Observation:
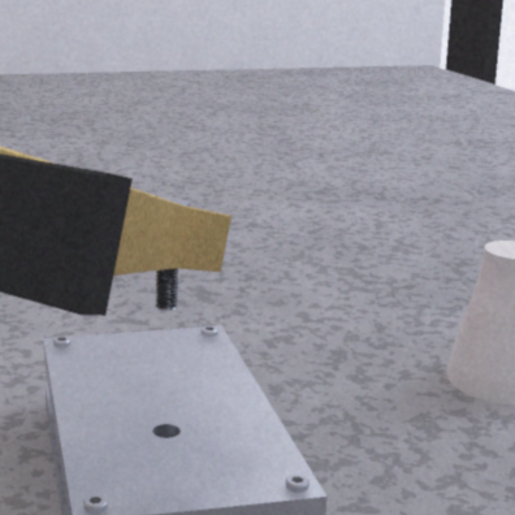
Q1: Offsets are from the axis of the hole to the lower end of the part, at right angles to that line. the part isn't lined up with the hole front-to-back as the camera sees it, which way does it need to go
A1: forward, toward the camera
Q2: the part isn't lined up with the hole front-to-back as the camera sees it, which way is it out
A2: back, away from the camera
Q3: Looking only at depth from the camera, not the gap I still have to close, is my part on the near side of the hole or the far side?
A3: It's on the far side.
